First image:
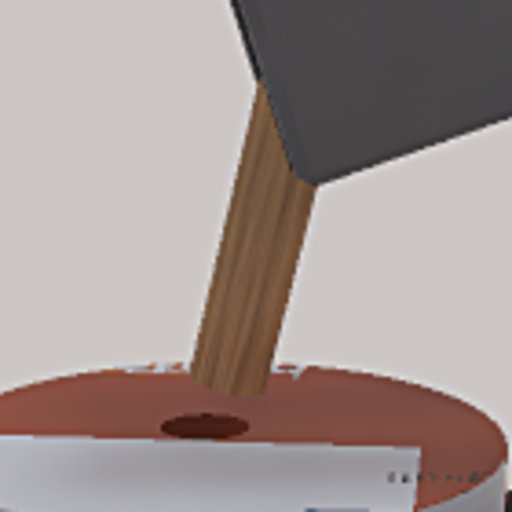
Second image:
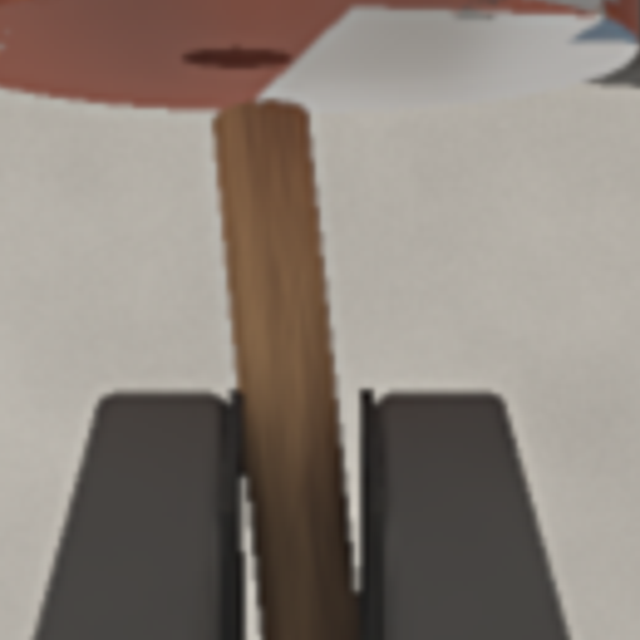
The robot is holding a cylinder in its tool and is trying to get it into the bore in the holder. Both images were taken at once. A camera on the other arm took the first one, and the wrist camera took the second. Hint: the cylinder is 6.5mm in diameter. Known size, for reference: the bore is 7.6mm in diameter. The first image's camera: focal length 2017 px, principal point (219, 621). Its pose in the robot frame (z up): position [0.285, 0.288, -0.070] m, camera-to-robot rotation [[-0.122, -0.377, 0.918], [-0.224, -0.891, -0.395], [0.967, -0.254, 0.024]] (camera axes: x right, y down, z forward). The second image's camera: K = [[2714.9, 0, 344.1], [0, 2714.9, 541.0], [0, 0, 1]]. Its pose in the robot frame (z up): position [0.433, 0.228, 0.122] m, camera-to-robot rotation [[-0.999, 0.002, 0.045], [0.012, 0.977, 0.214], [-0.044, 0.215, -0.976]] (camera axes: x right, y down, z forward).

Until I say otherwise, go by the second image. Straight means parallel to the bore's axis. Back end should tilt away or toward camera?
away
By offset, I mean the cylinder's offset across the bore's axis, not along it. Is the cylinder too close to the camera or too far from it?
Too close
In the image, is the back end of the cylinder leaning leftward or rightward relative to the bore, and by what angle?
Rightward, 5°
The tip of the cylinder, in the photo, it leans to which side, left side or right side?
left
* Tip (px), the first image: (227, 380)
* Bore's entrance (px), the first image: (205, 426)
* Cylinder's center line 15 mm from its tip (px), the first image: (270, 207)
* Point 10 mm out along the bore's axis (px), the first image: (203, 310)
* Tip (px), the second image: (260, 119)
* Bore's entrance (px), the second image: (237, 58)
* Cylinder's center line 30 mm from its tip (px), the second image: (303, 555)
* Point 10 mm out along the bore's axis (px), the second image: (238, 206)
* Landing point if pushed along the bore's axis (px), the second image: (260, 53)
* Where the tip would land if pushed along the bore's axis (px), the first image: (227, 431)
